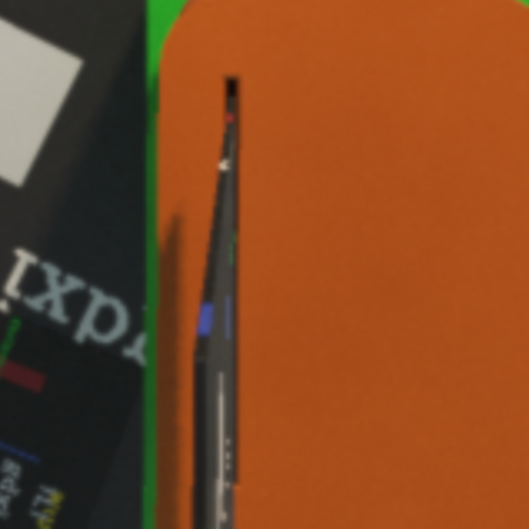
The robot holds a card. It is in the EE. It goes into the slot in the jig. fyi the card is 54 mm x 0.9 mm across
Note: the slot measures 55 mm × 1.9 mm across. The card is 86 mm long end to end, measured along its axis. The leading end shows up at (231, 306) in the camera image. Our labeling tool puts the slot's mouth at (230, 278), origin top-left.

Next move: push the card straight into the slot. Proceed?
Yes. It's lined up and straight, so push it straight in.
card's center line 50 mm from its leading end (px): (218, 508)
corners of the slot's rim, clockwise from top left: (223, 81), (237, 81), (236, 482), (222, 482)
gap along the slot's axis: 10.4 mm
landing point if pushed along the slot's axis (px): (233, 279)
